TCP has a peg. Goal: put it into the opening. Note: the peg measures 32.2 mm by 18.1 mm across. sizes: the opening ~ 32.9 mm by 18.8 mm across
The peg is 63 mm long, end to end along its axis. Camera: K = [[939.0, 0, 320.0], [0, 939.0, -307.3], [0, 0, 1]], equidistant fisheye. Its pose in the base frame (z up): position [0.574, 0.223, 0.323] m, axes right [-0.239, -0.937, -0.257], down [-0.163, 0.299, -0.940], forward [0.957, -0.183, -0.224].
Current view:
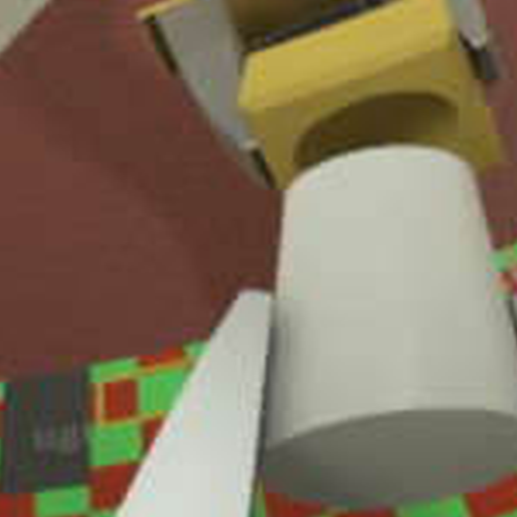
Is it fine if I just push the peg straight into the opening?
No. Twist the peg 11.8° anticlockwise, as seen from its back end. Then slide it straight in.
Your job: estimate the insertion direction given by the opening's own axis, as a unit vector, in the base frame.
[0.96, -0.21, -0.21]
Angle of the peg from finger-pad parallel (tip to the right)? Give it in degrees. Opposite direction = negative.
0.0
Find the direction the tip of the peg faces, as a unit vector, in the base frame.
[0.96, -0.21, -0.21]
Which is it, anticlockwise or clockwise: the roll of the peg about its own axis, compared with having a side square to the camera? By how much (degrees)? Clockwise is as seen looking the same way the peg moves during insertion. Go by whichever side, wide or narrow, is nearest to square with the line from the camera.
anticlockwise, 5.5°
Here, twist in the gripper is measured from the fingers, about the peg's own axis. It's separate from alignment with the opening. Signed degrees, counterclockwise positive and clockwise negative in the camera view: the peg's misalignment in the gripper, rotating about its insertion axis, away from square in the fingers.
12.6°
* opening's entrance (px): [376, 140]
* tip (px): [379, 192]
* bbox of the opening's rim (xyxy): [293, 90, 460, 187]
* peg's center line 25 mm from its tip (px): [386, 278]
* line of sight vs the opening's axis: 28.7°
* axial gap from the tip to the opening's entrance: 19.3 mm
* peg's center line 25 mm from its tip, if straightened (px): [386, 278]
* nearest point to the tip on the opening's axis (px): [380, 192]
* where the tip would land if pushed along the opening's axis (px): [375, 140]
